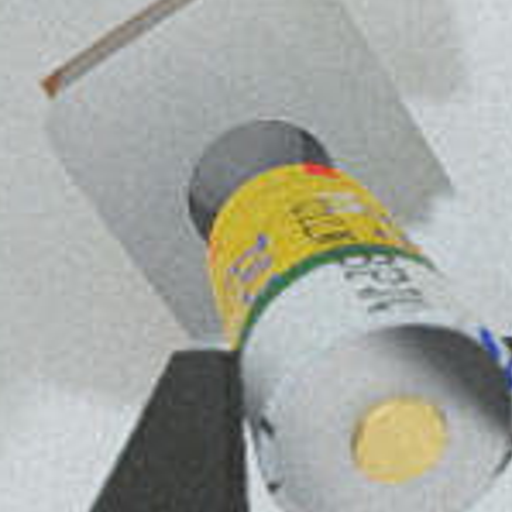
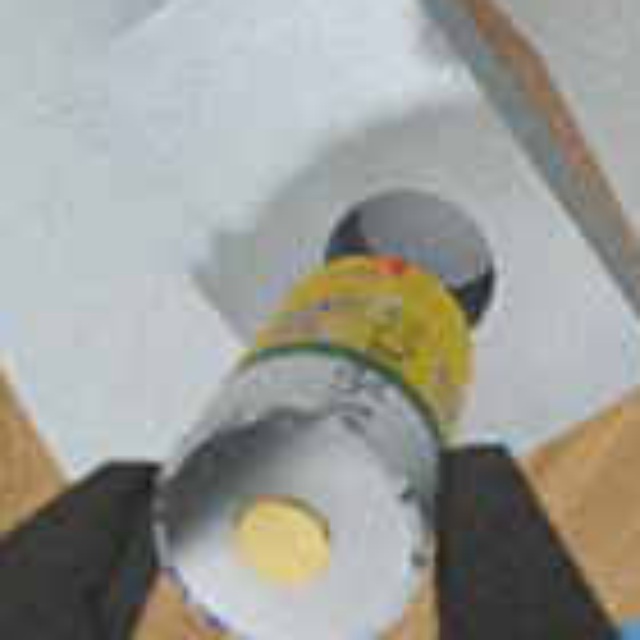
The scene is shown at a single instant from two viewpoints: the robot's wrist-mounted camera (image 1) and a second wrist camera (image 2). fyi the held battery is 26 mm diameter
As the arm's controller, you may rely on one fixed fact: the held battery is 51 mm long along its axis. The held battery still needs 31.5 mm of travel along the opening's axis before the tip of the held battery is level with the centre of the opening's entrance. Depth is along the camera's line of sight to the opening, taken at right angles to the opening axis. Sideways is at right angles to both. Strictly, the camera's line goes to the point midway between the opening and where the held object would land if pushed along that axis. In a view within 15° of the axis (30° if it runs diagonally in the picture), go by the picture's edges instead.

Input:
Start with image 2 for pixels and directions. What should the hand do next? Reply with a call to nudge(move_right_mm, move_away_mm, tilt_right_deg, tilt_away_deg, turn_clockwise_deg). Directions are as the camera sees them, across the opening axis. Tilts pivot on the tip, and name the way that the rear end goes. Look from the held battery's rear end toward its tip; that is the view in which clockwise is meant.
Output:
nudge(-0.1, -0.2, 0, 2, 0)
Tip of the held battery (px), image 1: (299, 252)
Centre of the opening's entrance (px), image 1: (264, 195)
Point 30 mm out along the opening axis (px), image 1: (297, 250)
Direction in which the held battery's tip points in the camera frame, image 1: [-0.09, -0.25, 0.96]
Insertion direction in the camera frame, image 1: [-0.09, -0.22, 0.97]
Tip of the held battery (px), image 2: (372, 352)
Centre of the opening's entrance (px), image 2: (408, 274)
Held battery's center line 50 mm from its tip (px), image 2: (284, 538)
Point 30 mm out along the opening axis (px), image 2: (374, 346)
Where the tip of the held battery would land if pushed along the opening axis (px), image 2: (408, 275)
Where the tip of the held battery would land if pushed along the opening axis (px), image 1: (264, 193)

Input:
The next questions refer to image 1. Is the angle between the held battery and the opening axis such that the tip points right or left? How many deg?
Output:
Right, 1°
